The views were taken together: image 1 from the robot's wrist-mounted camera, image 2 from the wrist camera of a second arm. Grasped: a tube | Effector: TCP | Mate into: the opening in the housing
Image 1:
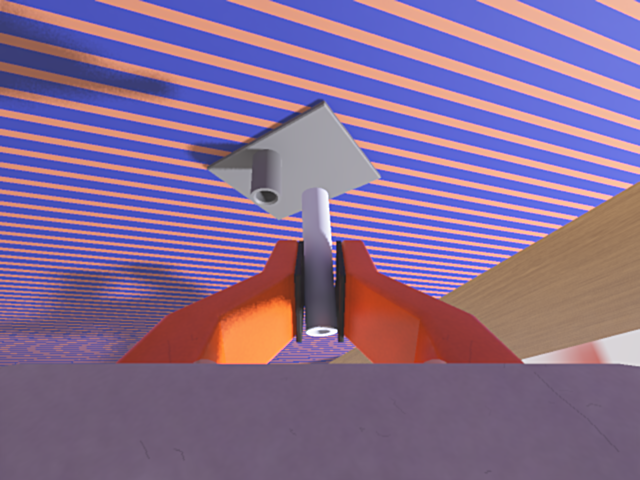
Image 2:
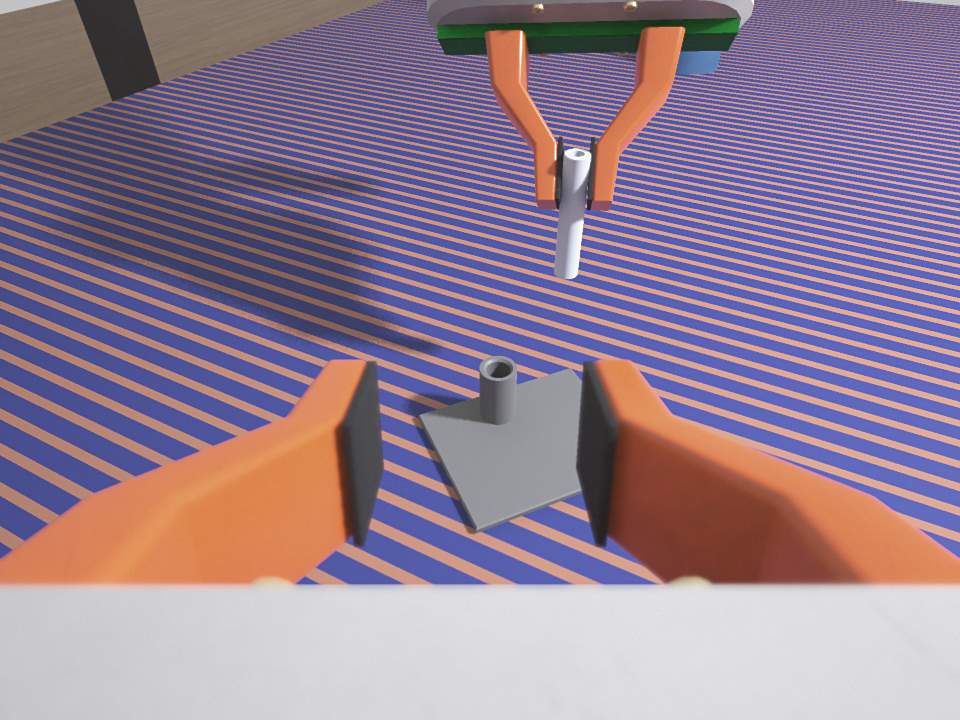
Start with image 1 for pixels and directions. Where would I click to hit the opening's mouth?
[265, 198]
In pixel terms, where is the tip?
[314, 195]
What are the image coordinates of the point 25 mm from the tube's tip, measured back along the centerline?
[317, 250]
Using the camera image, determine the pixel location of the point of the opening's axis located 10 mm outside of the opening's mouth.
[265, 213]
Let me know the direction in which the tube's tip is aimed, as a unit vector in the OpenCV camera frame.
[-0.05, -0.87, 0.50]
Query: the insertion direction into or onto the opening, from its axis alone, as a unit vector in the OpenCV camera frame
[-0.05, -0.87, 0.50]
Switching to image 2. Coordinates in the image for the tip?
[565, 272]
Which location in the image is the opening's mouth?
[498, 368]
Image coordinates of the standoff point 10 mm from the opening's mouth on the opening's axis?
[498, 350]
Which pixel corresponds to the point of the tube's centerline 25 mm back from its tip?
[570, 222]
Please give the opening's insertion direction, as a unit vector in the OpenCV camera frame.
[0.00, 0.75, 0.66]
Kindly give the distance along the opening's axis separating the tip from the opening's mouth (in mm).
27.7
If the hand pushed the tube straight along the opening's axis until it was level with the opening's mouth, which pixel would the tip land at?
[560, 321]
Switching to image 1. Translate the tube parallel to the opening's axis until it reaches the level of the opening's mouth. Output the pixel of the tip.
[312, 145]
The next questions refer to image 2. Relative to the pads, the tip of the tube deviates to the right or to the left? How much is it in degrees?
3° left
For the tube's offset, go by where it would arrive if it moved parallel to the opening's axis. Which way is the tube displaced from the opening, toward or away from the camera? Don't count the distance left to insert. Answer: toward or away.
away
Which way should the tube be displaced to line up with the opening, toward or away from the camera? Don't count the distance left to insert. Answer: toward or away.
toward
